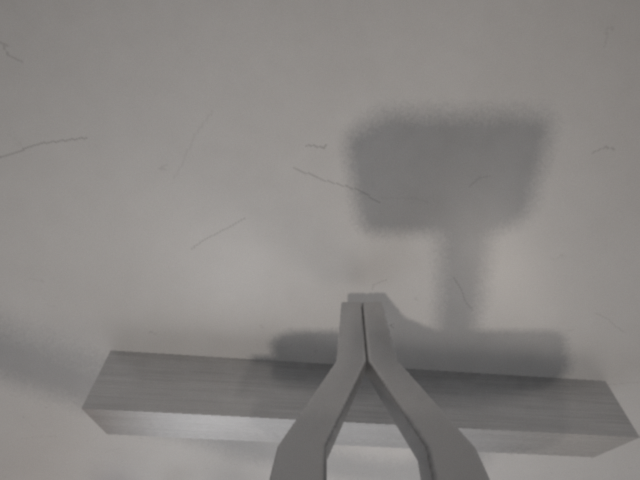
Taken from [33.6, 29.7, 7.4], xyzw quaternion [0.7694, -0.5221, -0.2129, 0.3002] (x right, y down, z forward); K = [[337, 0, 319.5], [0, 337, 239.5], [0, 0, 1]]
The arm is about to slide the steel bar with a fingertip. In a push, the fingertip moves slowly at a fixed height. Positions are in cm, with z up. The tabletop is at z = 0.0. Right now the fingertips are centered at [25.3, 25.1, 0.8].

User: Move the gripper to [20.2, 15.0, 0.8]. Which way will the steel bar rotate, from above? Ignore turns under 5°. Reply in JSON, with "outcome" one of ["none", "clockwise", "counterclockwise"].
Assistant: {"outcome": "clockwise"}
